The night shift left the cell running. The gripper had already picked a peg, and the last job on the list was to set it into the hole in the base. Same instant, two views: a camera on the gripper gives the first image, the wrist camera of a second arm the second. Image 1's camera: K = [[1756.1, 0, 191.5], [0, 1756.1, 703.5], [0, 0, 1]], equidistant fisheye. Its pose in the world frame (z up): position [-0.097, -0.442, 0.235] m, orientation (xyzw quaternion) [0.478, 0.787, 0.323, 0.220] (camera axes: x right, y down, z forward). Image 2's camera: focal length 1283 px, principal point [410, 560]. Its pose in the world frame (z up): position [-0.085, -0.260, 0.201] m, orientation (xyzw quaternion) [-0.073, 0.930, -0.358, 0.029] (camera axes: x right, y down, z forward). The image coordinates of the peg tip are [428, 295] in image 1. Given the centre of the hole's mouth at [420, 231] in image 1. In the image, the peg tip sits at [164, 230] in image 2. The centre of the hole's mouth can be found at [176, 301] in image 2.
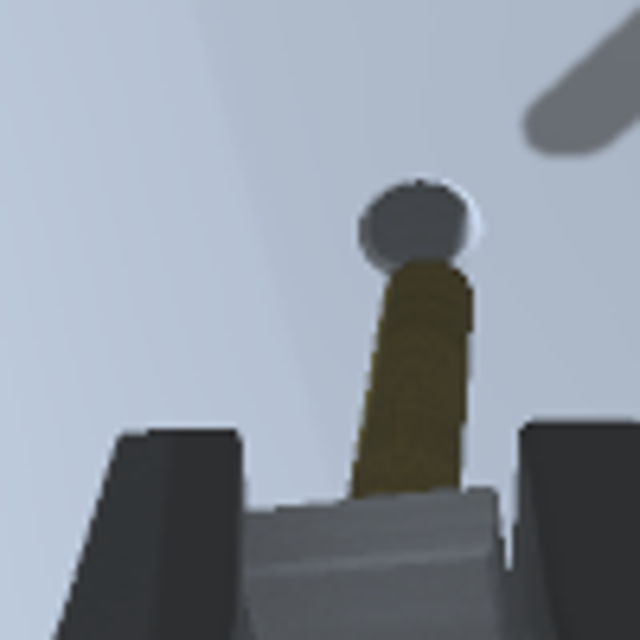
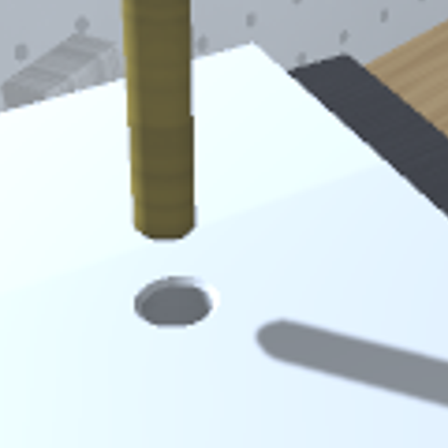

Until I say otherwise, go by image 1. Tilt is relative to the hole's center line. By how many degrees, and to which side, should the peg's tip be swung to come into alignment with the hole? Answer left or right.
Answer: 6 degrees, left
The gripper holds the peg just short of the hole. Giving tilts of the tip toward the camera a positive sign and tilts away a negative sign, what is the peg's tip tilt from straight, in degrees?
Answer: -9°
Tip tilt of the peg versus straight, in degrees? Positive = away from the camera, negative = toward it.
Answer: +9°
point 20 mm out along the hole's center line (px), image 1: [436, 356]
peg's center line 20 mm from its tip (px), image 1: [415, 405]
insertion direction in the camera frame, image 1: [0.04, -0.72, 0.69]
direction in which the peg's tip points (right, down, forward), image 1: [0.17, -0.61, 0.77]
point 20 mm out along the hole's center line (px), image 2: [153, 165]
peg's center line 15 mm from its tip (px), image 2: [160, 112]
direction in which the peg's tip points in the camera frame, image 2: [-0.08, 0.78, 0.62]
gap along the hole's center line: 10.8 mm
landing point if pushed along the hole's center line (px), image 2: [176, 301]
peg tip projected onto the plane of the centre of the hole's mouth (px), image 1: [420, 231]
